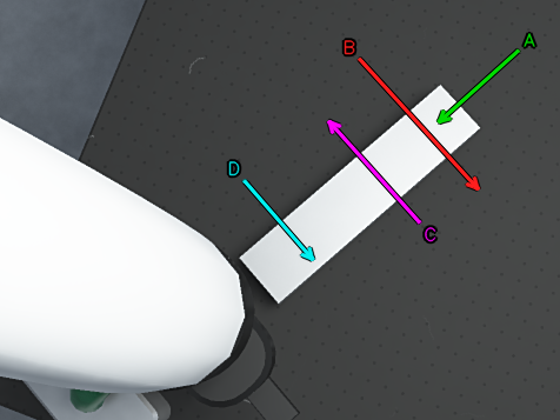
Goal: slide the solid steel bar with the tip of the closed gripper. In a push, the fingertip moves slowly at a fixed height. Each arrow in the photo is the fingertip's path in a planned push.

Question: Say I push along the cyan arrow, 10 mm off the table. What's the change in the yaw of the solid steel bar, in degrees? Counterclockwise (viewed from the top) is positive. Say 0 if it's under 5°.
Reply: 22
